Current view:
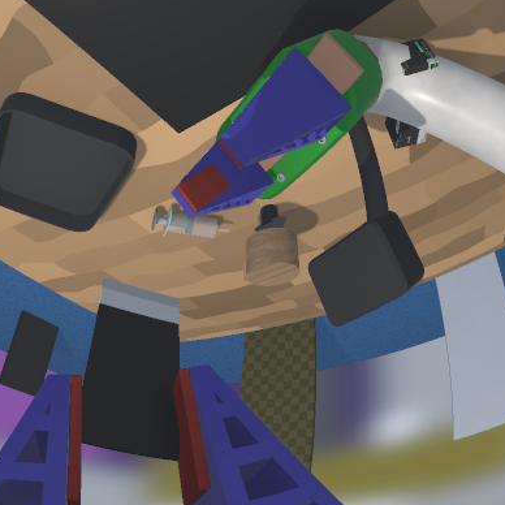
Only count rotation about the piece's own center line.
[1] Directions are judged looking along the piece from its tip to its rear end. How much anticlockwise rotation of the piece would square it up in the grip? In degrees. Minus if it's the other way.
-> -17.6
